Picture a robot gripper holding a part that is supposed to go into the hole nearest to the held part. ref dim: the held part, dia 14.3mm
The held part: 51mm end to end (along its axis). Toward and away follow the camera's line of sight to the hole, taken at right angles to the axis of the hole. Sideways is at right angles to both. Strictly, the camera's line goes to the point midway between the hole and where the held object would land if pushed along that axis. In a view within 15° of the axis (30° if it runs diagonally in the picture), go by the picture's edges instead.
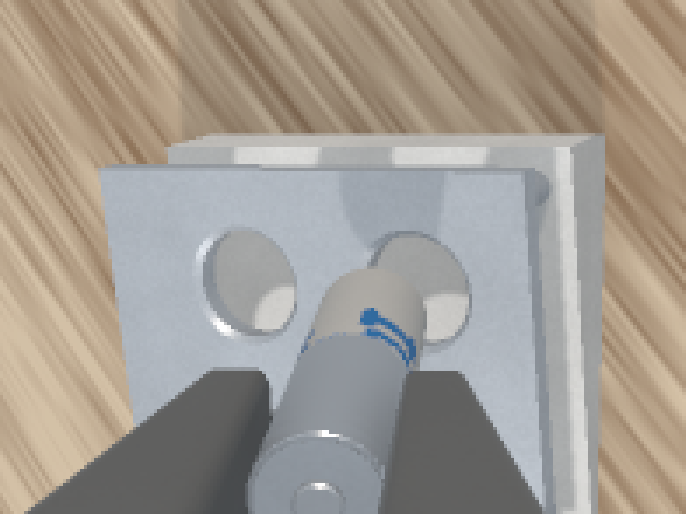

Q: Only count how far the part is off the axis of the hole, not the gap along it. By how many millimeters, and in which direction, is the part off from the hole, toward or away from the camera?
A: 1.2 mm away from the camera
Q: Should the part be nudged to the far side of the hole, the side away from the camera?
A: No
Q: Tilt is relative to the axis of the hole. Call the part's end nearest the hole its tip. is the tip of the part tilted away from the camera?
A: yes
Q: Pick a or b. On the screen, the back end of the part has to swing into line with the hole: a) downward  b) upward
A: b
